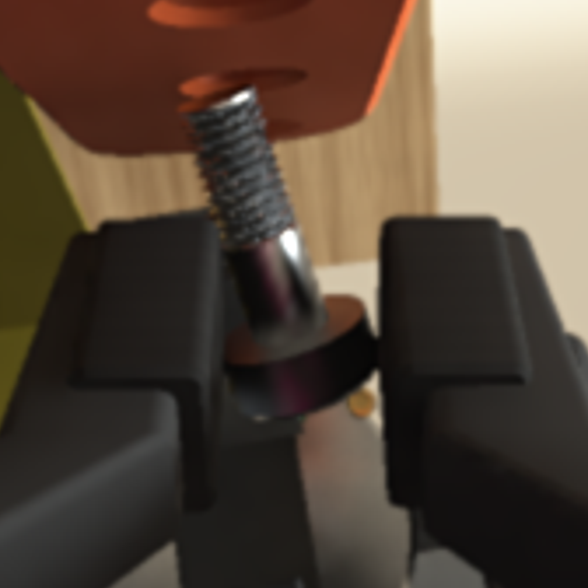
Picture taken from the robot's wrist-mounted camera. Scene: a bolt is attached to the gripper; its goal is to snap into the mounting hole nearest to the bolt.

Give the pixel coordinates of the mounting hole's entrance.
(243, 82)
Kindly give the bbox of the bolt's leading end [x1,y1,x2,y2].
[175, 83, 254, 111]
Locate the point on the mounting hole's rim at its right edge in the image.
(295, 76)
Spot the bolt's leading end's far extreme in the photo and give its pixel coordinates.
(211, 91)
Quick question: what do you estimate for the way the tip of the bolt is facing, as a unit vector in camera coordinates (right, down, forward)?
[-0.29, -0.94, -0.20]
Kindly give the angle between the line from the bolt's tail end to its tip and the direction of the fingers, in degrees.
68°
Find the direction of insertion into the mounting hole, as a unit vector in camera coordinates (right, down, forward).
[-0.12, -0.98, 0.16]
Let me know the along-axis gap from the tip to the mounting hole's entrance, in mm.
1.2 mm
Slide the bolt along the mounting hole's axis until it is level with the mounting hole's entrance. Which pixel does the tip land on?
(212, 80)
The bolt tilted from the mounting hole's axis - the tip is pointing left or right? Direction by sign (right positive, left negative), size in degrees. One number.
-11
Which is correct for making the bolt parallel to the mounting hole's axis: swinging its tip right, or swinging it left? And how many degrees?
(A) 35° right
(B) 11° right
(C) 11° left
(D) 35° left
B
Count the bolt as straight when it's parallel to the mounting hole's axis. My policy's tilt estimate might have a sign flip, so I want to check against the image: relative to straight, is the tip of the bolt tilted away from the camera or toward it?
The tip is tilted toward the camera.
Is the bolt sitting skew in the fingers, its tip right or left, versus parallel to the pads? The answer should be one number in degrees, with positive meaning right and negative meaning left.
-17
